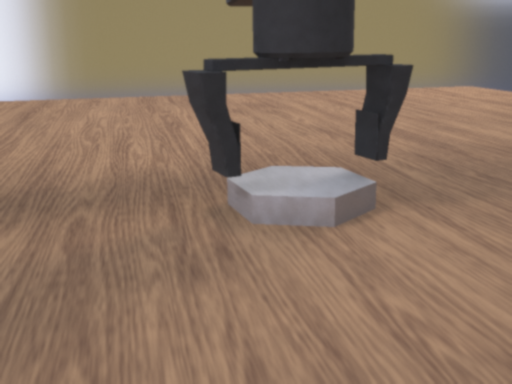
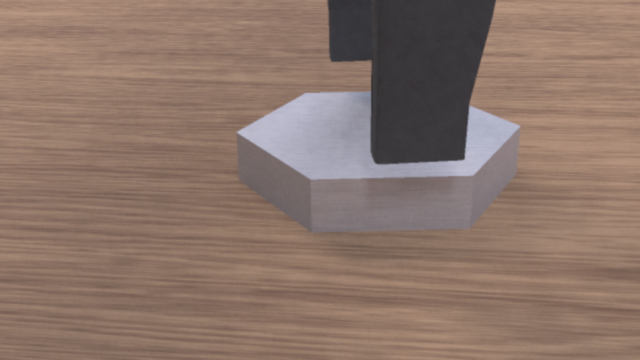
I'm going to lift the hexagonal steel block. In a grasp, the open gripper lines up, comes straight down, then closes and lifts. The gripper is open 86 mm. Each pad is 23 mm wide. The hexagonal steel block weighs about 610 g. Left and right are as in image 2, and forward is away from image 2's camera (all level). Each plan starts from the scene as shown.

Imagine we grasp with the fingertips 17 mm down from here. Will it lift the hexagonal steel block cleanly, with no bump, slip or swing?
Yes

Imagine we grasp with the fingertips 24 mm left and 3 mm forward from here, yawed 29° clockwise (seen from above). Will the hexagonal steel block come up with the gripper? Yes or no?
No

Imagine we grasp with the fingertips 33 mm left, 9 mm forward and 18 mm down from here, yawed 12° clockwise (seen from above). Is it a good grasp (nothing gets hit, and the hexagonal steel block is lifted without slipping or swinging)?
No
